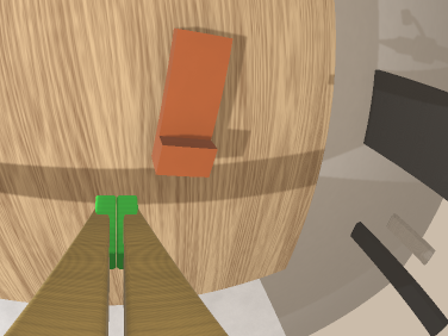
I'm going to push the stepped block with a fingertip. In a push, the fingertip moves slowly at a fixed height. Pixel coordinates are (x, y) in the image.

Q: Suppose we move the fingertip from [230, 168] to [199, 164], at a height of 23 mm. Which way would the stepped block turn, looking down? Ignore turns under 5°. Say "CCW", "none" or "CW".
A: CW
